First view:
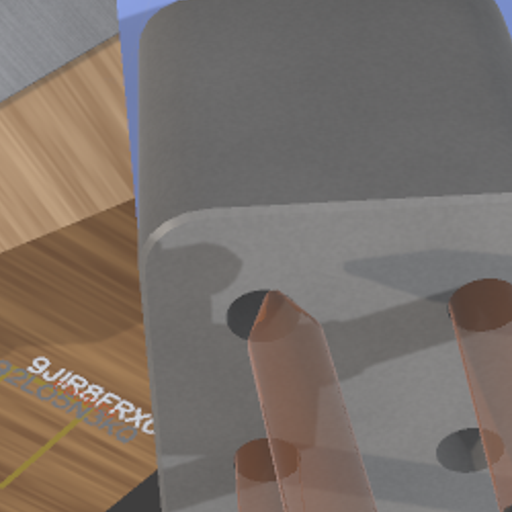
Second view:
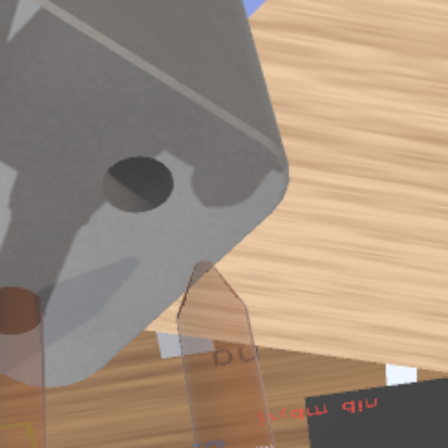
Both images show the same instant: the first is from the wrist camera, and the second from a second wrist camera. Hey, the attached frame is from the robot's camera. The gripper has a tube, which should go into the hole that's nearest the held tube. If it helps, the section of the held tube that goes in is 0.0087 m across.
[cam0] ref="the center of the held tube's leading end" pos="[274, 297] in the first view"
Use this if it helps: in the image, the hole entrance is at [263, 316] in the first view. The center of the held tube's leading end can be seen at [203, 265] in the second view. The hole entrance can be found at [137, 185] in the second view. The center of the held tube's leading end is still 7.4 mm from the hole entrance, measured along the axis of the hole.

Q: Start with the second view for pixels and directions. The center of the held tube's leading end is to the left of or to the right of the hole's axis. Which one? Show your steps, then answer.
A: Tip at [203, 265], hole at [137, 185]
Gap along the axis ≈ 7.4 mm
Pushed straight in, it lands at [196, 226]
Its miss has a component of 52.2 px to the right
Scale that way ≈ 7.79 px/mm
Offset = 52.2 / 7.79 = 6.7 mm
Answer: right

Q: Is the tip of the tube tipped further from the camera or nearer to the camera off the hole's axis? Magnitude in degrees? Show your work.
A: Tip at [203, 265]
20 mm back along its center line: [227, 402]
If it were straight, that would be at [224, 388]
The difference has a component of 15.8 px further from the camera
At about 5.89 px/mm, that's 15.8 / 5.89 = 2.7 mm
Its rear end leans asin(2.7 / 20) = 8° that way, so its tip points nearer to the camera
Answer: nearer, 8°

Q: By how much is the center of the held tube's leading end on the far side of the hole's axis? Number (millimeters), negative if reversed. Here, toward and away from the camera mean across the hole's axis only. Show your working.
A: The second view: tip at [203, 265], hole at [137, 185]
The first view: tip at [274, 297], hole at [263, 316]
Let g be the gap along the axis, d the offset away from the second view's camera, and s the offset to the right in the second view
s ≈ 6.7 mm
In the second view it looks 11.0 mm out along the axis: 0.64 g + 0.77 d - 0.02 s = 11.0
In the first view it looks -2.1 mm out along the axis: 0.72 g - 0.48 d - 0.51 s = -2.1
Solving: g = 7.4 mm, d = 8.3 mm
Answer: 8.3
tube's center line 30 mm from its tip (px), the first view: [325, 491]
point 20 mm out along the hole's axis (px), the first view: [275, 444]
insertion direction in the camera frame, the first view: [-0.01, -0.57, 0.82]
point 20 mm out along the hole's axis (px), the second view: [151, 296]
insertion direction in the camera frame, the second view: [-0.01, -0.59, 0.81]
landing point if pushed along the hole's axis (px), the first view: [269, 253]

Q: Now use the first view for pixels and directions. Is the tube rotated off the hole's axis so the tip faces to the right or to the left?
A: left

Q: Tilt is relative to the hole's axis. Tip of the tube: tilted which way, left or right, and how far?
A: 5° to the left
